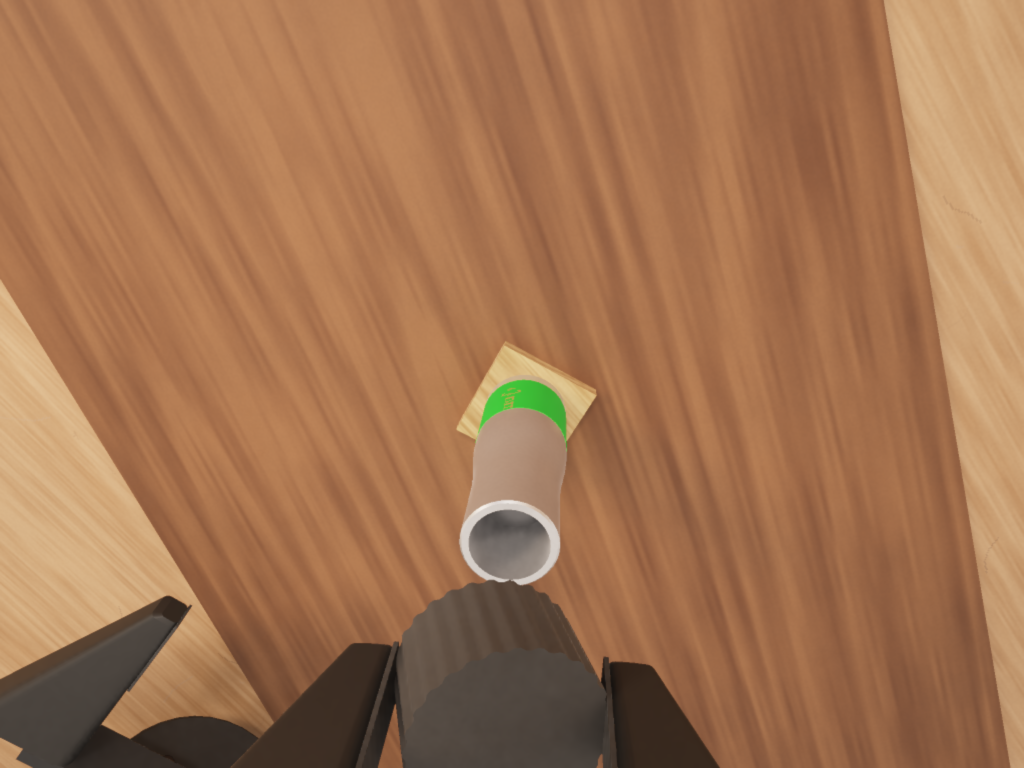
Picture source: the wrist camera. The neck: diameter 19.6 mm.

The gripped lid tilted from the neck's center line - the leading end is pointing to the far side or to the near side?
Far side
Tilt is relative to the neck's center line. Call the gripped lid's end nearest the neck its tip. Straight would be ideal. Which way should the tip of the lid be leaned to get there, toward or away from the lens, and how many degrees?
Toward the lens, 7°
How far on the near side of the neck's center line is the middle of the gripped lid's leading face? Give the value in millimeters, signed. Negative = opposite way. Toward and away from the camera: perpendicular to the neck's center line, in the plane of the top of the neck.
4.1
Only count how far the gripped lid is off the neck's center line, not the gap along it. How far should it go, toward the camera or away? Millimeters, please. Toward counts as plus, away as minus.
-4.1 mm
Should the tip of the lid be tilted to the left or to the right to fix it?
The tip should be tilted to the right.
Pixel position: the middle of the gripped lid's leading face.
(485, 661)
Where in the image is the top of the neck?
(509, 545)
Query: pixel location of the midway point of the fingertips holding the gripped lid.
(499, 670)
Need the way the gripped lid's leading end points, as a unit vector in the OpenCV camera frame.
[-0.23, -0.27, 0.94]
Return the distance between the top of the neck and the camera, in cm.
14.1 cm
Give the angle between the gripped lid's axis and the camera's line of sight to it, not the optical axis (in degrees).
39 degrees
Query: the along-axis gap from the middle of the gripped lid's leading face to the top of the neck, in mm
35.7 mm
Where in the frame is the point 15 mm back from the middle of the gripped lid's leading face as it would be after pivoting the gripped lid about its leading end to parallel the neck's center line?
(473, 748)
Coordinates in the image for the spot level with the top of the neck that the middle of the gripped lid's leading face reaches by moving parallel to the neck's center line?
(504, 526)
